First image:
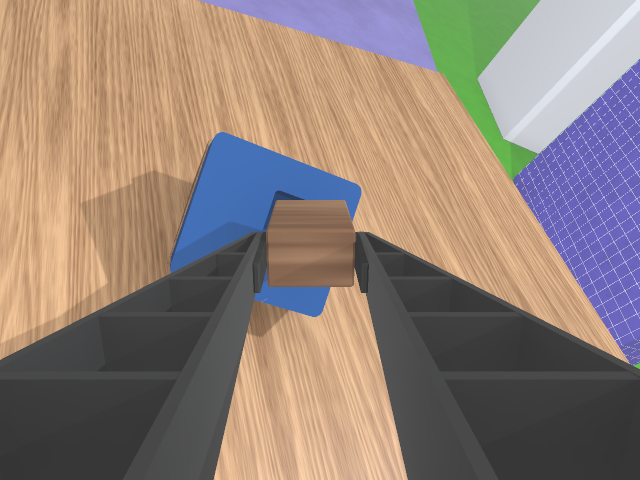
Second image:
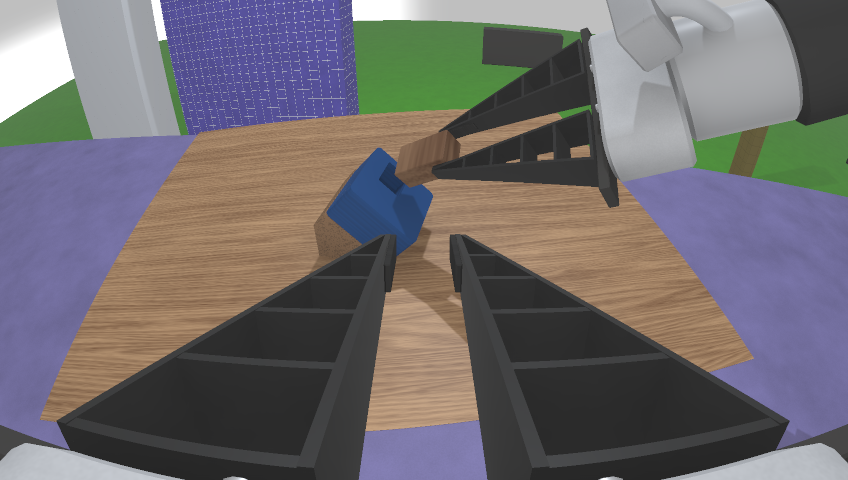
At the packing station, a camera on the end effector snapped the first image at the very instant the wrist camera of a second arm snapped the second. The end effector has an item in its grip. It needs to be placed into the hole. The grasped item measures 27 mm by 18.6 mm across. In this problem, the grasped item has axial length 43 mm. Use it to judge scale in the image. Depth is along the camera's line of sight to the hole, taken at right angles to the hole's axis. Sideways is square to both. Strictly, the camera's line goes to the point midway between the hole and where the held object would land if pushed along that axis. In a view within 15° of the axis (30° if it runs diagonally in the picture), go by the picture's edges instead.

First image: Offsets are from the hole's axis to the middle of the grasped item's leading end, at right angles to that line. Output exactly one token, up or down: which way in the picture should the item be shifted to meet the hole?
down
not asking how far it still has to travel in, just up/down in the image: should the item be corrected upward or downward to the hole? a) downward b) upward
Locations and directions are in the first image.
a
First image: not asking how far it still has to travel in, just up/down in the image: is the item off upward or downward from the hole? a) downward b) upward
b
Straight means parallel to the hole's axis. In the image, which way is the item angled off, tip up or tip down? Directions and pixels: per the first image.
Tip up
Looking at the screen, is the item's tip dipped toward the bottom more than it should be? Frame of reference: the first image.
No
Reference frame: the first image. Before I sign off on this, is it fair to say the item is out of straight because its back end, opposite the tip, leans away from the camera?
No
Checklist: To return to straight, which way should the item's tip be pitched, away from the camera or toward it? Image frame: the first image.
The tip should be pitched 14.5° toward the camera.
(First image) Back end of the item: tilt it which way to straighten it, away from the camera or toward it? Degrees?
Away from the camera, 14.5°
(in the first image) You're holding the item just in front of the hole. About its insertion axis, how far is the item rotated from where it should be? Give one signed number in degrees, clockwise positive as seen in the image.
-21.2°
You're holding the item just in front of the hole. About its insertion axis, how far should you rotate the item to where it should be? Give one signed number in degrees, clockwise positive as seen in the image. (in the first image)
+21.2°
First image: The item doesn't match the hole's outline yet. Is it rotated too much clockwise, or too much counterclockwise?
It's rotated too much counterclockwise.
